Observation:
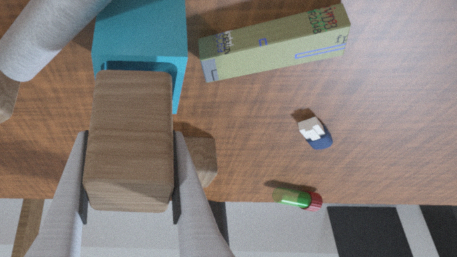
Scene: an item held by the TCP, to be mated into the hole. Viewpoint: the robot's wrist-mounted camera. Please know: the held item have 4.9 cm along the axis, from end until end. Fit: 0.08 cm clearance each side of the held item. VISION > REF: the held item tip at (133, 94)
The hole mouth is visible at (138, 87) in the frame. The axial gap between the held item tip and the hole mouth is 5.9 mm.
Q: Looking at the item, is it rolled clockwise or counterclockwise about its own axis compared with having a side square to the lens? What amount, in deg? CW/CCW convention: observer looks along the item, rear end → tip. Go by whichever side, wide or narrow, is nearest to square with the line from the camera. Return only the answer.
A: counterclockwise, 1.6°

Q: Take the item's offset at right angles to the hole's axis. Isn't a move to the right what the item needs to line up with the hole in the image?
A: Yes

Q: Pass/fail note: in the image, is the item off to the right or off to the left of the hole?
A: Off to the left

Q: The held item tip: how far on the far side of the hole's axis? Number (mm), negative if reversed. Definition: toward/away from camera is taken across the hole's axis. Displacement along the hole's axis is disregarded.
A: -2.4

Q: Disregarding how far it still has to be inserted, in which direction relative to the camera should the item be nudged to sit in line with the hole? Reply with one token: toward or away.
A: away

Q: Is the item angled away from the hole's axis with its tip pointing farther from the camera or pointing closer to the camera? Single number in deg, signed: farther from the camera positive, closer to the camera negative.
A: +0.2

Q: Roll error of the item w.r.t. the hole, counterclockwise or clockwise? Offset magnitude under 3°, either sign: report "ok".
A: ok

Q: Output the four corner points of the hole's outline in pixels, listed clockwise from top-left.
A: (99, 59), (179, 62), (170, 110), (105, 107)

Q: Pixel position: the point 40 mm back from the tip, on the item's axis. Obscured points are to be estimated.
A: (129, 176)

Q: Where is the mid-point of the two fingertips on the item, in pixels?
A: (130, 137)

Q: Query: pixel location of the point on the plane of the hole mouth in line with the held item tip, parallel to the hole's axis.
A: (134, 83)

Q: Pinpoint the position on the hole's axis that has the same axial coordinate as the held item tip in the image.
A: (138, 97)

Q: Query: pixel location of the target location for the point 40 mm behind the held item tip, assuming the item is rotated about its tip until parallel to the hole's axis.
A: (129, 176)
